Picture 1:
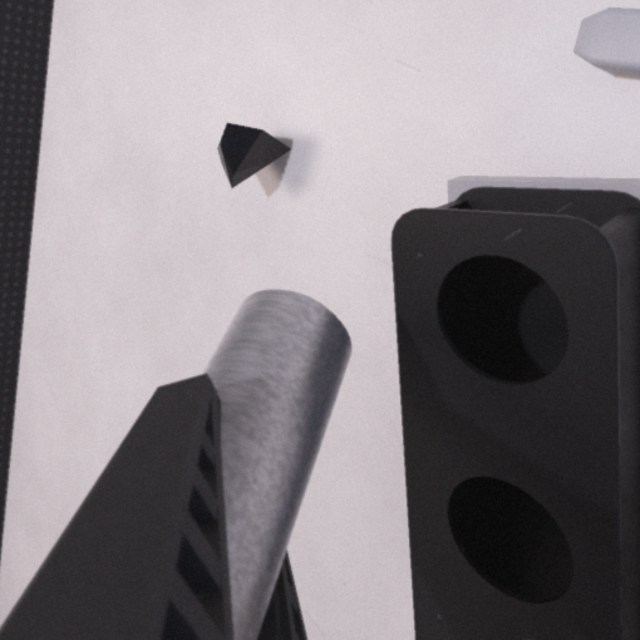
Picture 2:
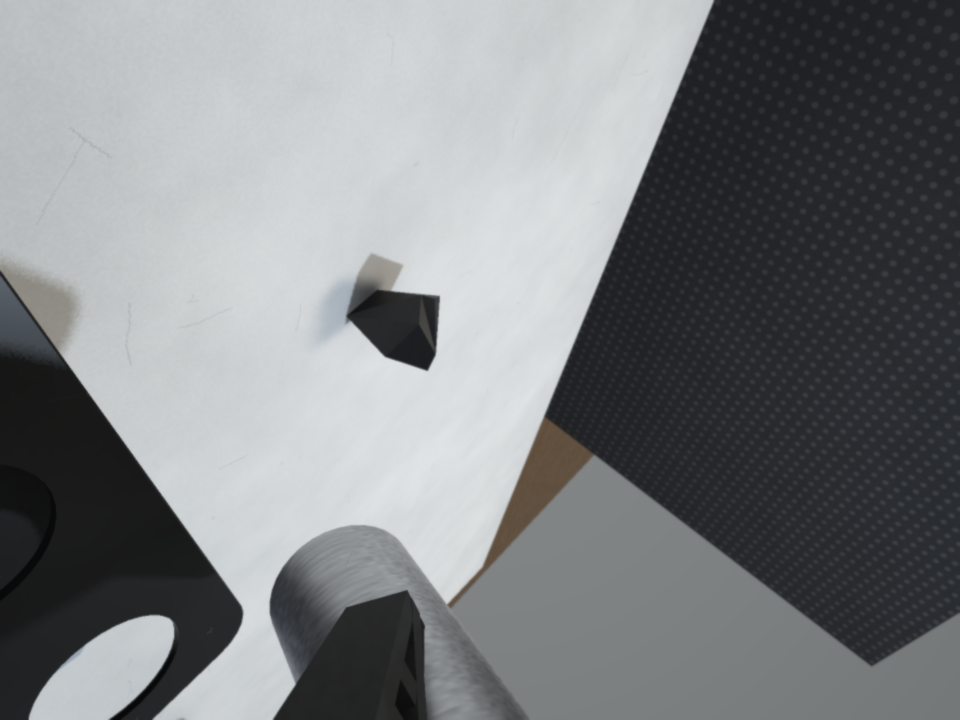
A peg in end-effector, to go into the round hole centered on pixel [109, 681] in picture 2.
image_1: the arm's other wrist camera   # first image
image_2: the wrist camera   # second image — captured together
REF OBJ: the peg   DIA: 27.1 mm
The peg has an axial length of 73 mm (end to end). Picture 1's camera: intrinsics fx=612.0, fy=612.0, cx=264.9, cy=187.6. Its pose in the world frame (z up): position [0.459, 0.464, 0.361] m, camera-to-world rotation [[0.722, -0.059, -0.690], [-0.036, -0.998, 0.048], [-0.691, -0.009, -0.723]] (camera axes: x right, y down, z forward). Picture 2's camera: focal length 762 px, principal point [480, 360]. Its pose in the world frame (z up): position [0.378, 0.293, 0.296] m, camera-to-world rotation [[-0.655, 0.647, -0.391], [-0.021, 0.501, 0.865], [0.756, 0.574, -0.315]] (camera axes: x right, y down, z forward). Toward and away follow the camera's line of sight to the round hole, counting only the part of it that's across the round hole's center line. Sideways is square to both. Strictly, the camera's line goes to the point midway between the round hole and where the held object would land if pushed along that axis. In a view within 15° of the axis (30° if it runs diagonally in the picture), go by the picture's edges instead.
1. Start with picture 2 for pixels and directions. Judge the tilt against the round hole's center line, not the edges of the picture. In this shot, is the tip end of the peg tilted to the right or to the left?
It's tilted to the right.
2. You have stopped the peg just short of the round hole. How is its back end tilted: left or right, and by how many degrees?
Left, 15°
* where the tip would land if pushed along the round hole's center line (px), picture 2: [272, 524]
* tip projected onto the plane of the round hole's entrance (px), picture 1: [348, 302]
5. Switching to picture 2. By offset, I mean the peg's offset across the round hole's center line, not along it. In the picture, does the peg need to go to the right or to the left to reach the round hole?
It needs to go to the left.
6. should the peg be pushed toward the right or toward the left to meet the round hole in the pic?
toward the left
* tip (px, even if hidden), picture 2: [340, 584]
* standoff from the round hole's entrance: 20.0 mm
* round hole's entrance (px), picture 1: [497, 319]
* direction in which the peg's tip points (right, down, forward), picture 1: [0.36, -0.56, 0.75]
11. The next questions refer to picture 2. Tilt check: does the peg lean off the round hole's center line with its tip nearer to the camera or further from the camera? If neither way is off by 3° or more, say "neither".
further
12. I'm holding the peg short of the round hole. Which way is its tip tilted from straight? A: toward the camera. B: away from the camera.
B
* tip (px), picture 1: [296, 327]
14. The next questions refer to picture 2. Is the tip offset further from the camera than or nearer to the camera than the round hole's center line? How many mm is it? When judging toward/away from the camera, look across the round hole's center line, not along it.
nearer, 1.1 mm
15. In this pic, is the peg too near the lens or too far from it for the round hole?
Too near
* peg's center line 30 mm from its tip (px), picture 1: [245, 442]
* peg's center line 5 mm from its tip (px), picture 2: [348, 600]
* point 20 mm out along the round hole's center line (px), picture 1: [452, 353]
